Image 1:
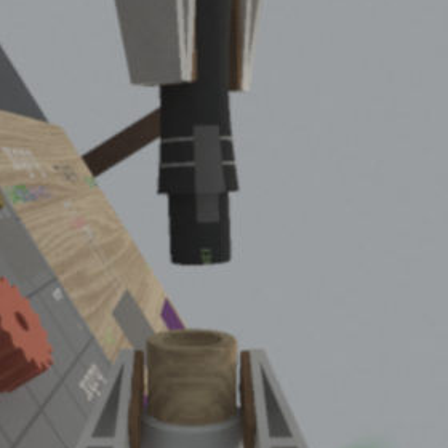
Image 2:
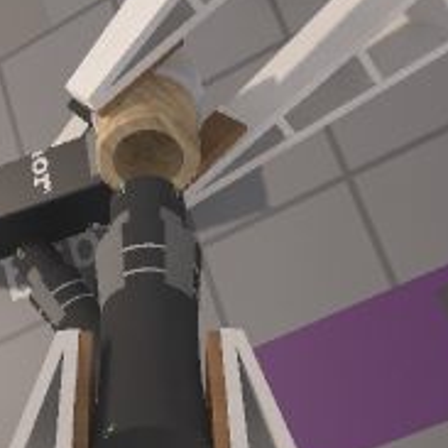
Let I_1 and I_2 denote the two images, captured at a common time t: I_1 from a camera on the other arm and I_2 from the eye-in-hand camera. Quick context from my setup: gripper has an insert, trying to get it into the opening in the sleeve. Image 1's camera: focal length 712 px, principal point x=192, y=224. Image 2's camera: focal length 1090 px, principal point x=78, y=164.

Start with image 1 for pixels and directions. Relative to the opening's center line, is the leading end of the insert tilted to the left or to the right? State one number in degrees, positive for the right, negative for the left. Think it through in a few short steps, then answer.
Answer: Leading end at x=200, y=261
30 mm back along its center line: x=195, y=120
If it were straight, that would be at x=201, y=120
The difference has a component of 5.8 px to the left
At about 4.75 px/mm, that's 5.8 / 4.75 = 1.2 mm
Its tail end leans asin(1.2 / 30) = 2° that way, so its leading end points to the right
So: 2

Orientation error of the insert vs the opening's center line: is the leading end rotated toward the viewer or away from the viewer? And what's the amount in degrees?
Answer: toward, 2°
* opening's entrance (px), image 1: x=191, y=338
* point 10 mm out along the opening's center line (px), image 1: x=191, y=293
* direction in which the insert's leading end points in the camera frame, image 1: [0.04, 1.00, 0.06]
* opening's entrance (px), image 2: x=148, y=159
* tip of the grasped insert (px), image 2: x=147, y=203
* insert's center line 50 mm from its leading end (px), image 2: x=151, y=429
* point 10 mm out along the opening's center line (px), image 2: x=148, y=190
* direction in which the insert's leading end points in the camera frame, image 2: [0.04, -0.60, 0.80]
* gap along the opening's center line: 16.9 mm
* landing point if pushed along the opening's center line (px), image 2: x=146, y=150
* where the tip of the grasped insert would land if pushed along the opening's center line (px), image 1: x=200, y=339
